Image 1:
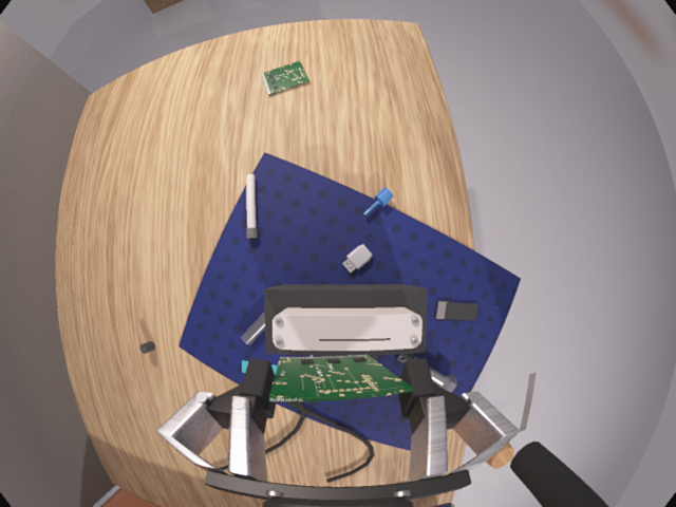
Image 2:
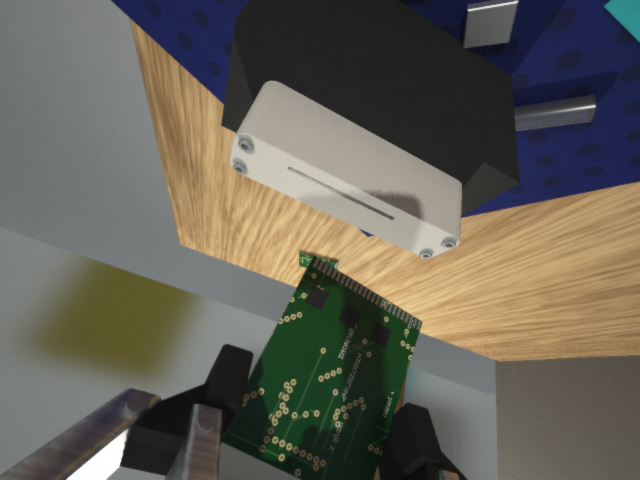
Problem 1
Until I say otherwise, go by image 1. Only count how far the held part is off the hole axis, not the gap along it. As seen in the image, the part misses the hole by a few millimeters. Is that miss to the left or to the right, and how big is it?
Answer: To the left, 20 mm
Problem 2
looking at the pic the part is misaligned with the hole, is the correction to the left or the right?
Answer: to the right
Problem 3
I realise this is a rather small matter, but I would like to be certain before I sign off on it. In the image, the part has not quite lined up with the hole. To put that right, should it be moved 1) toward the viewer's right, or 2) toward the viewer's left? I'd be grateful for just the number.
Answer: 1
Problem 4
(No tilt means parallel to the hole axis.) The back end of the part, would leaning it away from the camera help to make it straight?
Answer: Yes
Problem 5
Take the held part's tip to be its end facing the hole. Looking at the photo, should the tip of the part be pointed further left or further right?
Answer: It should be pointed further right.
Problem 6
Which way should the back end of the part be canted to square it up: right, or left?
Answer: It should be canted left.
